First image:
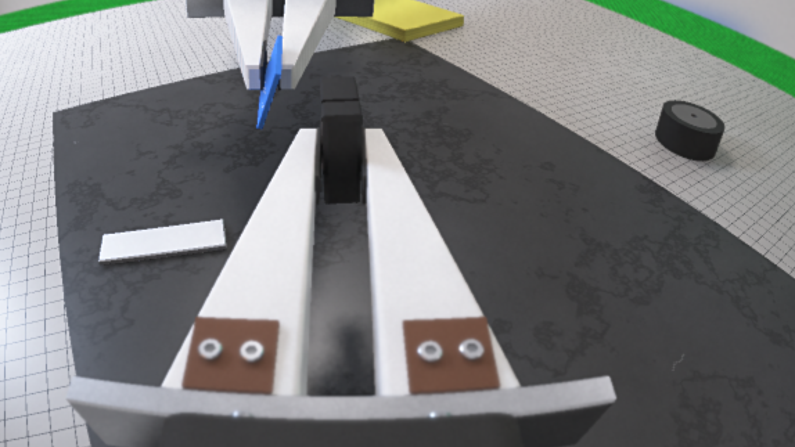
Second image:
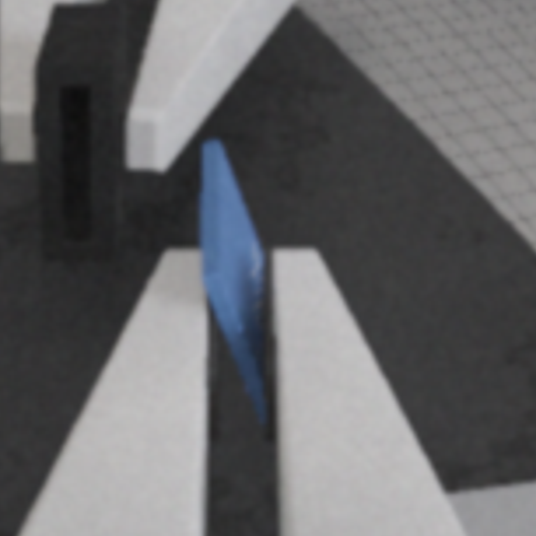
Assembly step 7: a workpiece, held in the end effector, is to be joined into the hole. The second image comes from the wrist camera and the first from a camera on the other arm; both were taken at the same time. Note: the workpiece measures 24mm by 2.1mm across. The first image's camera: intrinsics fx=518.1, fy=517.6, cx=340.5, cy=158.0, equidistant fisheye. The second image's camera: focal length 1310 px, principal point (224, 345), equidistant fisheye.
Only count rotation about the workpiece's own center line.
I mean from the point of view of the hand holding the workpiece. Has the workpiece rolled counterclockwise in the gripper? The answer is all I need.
yes
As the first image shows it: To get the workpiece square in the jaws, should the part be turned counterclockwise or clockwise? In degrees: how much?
18° counterclockwise
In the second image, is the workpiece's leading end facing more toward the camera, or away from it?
away
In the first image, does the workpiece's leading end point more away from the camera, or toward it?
toward
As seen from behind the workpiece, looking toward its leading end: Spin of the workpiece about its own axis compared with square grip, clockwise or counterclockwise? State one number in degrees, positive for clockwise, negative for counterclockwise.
-18
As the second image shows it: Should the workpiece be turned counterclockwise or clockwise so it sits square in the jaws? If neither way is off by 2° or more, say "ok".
clockwise
